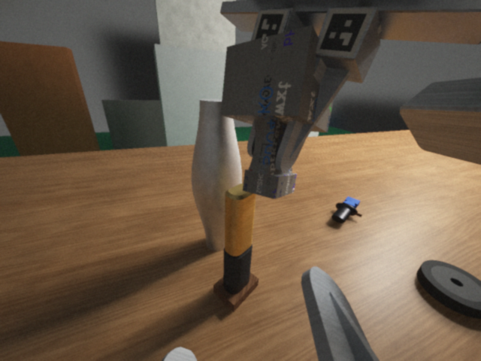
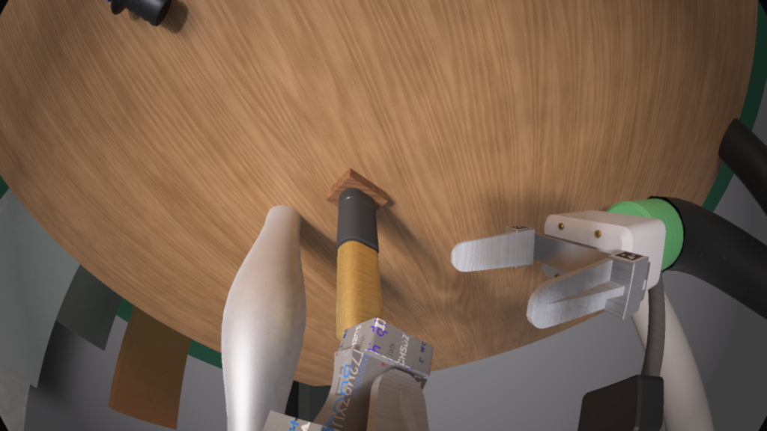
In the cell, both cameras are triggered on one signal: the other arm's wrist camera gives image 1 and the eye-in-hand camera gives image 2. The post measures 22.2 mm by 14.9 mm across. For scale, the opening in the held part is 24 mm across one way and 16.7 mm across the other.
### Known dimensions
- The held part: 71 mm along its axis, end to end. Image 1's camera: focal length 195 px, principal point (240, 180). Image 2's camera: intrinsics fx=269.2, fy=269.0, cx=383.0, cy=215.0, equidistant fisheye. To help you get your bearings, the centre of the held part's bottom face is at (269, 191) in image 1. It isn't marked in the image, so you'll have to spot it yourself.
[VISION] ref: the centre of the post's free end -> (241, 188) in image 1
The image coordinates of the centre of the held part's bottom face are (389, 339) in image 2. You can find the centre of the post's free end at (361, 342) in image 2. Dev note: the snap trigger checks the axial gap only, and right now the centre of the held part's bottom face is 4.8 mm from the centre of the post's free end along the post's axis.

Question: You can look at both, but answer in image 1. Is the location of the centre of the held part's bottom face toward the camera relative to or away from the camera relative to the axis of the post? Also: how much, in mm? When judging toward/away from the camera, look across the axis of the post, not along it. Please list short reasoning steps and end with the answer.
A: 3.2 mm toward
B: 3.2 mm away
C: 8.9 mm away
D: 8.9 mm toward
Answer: Image 1: leading end at (269, 191), post at (241, 188)
Image 2: leading end at (389, 339), post at (361, 342)
Let g be the gap along the axis, d the offset away from image 1's camera, and s the offset to the right in image 1
s ≈ 17.5 mm
In image 1 it looks -0.7 mm out along the axis: 0.88 g + 0.48 d - 0.04 s = -0.7
In image 2 it looks 10.3 mm across the axis (right is positive): -1.0 d + 0.08 s = 10.3
Solving: g = 4.9 mm, d = -8.9 mm
Answer: D

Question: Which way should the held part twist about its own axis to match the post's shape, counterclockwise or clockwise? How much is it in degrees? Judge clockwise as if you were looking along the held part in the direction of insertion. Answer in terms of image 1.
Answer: clockwise, 5°

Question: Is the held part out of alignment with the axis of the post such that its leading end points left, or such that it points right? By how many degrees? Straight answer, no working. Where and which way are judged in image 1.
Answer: left, 2°

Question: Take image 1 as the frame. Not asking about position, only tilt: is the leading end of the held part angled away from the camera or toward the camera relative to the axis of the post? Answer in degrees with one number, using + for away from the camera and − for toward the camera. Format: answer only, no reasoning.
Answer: -17

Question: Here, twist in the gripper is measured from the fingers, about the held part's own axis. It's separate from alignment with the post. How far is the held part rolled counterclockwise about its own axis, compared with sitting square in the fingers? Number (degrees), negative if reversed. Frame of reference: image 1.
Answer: 1
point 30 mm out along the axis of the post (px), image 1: (243, 144)
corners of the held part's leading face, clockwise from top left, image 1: (241, 190), (265, 185), (294, 192), (274, 199)
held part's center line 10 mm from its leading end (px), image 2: (383, 363)
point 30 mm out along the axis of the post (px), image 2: (365, 409)
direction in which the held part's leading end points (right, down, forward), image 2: [0.20, -0.63, 0.75]
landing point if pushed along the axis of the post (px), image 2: (387, 327)
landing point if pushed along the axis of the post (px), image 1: (268, 198)

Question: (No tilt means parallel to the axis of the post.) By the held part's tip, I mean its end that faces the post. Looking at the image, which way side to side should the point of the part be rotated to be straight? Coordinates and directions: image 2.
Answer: Left

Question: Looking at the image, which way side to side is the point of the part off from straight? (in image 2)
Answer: Right
